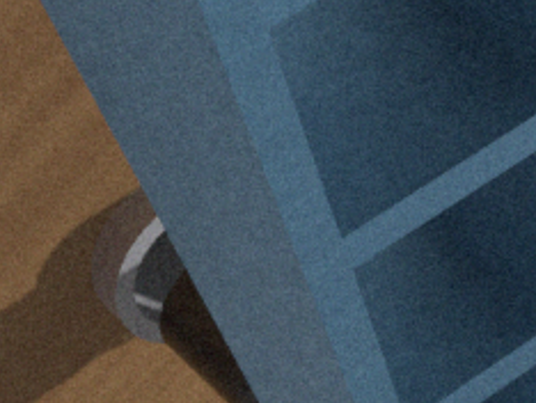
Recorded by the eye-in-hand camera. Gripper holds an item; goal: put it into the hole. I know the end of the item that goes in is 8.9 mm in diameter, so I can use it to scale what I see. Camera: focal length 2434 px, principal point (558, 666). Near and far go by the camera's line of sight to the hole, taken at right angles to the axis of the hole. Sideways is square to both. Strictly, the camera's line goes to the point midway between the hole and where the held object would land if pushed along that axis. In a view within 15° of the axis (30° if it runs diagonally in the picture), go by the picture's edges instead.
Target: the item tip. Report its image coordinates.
(212, 298)
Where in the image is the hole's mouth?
(192, 268)
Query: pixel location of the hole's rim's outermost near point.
(159, 235)
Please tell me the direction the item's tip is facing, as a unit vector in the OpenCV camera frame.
[-0.66, -0.63, 0.40]
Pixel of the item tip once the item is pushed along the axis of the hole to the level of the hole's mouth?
(195, 281)
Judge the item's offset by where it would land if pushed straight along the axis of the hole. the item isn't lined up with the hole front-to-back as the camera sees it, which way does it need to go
forward, toward the camera
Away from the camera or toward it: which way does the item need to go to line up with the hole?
toward
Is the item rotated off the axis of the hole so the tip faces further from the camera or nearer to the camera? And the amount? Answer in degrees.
5° nearer
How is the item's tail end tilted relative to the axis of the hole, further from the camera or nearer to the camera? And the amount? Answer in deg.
5° further
